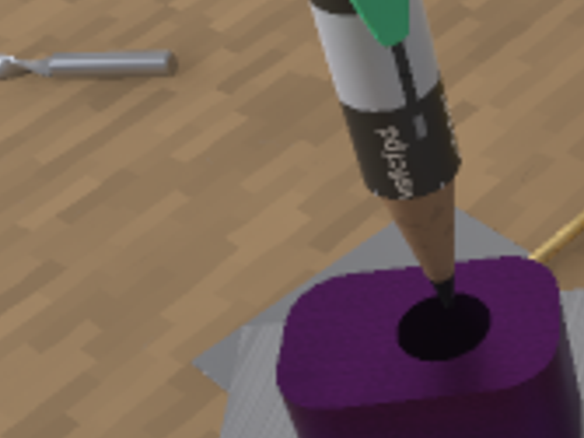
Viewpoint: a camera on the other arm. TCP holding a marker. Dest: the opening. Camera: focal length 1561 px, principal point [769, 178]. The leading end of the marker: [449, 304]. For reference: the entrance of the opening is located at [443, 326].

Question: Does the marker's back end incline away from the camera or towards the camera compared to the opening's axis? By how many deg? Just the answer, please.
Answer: 0 degrees
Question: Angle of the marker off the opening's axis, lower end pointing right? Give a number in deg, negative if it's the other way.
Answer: 0
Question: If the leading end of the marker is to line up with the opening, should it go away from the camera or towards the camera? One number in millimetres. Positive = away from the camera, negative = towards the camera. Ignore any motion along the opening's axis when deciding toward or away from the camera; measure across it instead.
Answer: -5.8
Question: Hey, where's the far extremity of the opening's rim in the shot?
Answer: [435, 295]
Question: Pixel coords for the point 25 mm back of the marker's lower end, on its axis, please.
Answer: [424, 214]
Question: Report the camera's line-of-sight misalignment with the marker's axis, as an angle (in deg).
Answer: 47
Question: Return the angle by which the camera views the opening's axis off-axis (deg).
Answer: 46
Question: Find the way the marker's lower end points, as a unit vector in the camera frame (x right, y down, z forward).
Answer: [0.06, 0.76, 0.65]
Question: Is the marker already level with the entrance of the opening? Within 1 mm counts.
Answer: Yes
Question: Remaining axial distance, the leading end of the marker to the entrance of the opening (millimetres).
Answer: 0.2 mm
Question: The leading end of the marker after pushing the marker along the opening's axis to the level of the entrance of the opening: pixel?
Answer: [449, 304]
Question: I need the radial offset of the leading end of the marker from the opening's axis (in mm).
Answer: 6.2
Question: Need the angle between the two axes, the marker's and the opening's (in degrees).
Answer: 0
